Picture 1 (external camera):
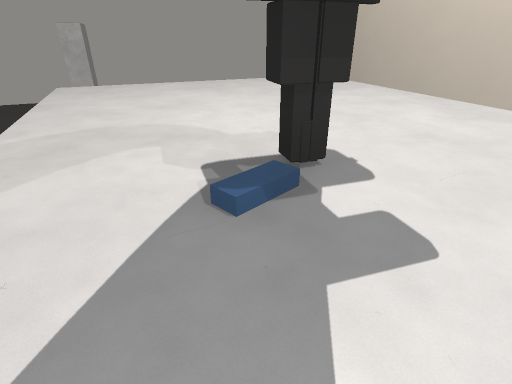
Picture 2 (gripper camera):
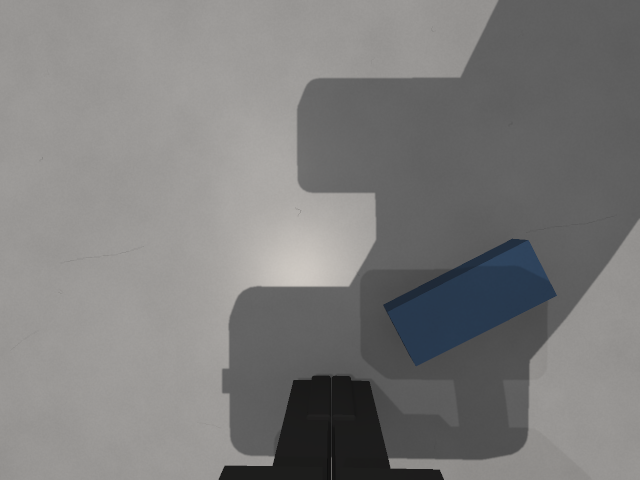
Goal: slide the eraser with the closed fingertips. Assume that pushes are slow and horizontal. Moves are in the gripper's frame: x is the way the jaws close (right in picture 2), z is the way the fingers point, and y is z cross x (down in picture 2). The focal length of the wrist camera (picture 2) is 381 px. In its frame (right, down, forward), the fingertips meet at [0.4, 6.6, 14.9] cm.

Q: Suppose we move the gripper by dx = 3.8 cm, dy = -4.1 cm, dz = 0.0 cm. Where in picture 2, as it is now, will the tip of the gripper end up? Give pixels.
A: [429, 305]

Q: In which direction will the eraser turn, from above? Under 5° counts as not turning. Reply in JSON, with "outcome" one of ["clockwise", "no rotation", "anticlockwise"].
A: {"outcome": "clockwise"}
